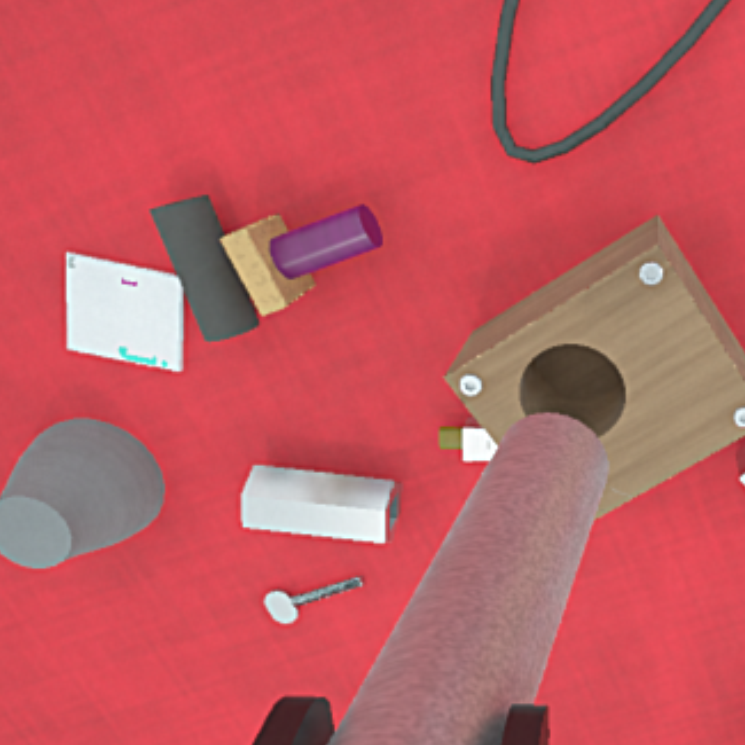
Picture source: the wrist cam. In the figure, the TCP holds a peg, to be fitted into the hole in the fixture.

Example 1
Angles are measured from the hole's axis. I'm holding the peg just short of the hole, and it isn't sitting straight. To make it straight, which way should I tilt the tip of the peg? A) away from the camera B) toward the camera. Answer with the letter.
A
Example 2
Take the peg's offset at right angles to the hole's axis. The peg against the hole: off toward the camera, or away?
toward the camera
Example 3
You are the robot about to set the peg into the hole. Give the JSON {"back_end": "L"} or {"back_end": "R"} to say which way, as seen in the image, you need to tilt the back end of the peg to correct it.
{"back_end": "R"}
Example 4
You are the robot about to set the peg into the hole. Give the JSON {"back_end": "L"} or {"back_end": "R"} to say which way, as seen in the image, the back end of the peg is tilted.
{"back_end": "L"}
